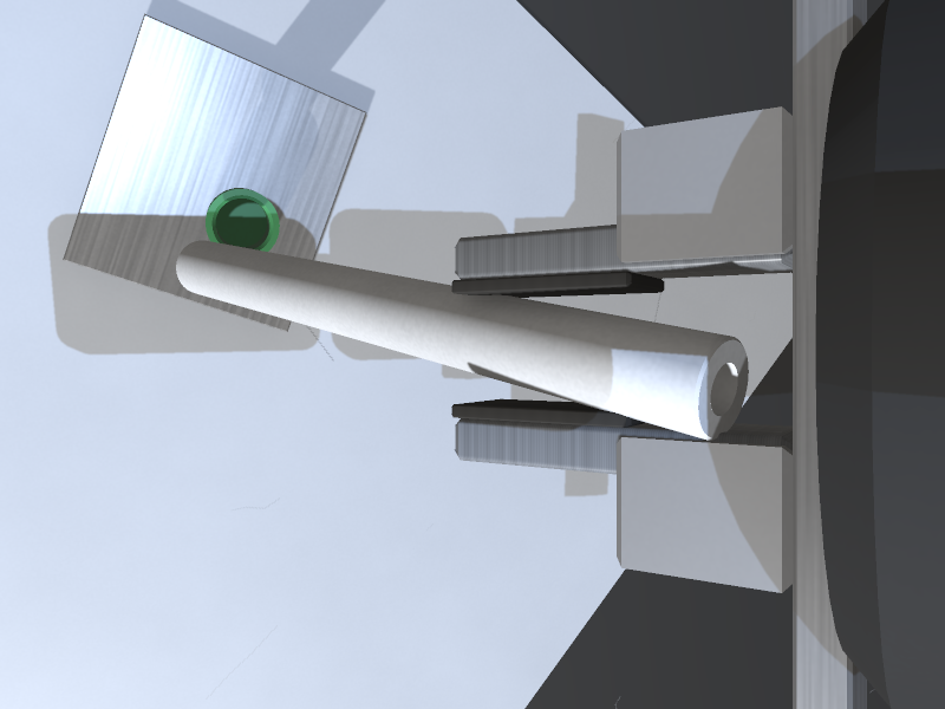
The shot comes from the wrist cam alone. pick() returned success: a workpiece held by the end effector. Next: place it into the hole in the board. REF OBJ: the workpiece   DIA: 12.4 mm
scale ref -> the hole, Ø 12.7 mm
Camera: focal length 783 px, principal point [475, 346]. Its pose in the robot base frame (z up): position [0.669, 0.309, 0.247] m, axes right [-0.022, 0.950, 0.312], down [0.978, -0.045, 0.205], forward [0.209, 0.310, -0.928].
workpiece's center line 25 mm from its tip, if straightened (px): [200, 281]
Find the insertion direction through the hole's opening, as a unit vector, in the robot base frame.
[0.00, 0.00, -1.00]
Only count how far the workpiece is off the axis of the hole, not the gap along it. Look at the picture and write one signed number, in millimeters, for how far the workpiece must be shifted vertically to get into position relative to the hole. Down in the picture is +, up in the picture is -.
-8.9 mm
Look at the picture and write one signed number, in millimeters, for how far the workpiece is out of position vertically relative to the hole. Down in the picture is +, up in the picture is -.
+8.9 mm
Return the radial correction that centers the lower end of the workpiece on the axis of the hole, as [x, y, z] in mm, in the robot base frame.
[-9.1, 9.7, 0.0]
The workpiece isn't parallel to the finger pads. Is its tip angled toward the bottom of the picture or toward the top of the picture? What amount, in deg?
up, 10°
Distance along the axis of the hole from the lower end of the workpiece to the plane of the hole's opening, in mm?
Unclear when looking along the axis: probably 0 to 13 mm. A side view would help.
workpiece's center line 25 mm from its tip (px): [258, 280]
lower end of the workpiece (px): [202, 267]
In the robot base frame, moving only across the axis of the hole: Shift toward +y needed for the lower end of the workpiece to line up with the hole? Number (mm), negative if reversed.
9.7
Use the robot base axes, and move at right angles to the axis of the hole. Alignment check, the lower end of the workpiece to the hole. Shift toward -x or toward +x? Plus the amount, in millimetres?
-x, 9.1 mm
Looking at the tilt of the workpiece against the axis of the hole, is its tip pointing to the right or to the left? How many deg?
left, 27°
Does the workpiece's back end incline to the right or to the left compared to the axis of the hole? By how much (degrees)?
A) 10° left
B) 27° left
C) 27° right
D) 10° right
C
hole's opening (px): [243, 225]
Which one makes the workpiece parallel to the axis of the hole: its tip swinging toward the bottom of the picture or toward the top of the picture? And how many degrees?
down, 1°
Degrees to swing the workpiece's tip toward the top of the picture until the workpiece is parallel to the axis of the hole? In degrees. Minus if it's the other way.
-1
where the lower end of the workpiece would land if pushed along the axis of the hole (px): [202, 263]
